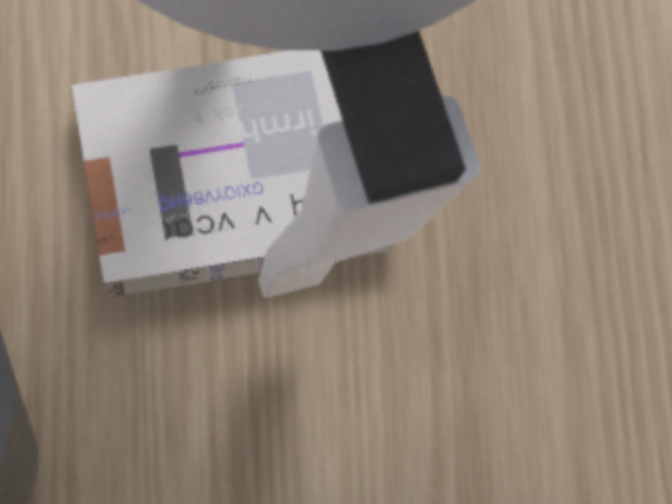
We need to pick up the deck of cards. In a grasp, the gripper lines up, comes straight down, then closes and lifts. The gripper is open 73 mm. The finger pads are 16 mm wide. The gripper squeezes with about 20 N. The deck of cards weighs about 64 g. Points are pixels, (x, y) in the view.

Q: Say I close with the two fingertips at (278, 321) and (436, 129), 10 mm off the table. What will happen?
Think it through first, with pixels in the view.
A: Way in: clear.
The fingers overlap it by 7 mm from their tips.
They meet a corner or a slope.
That's too steep for friction to hold.
Answer: It slips out as the fingers close.
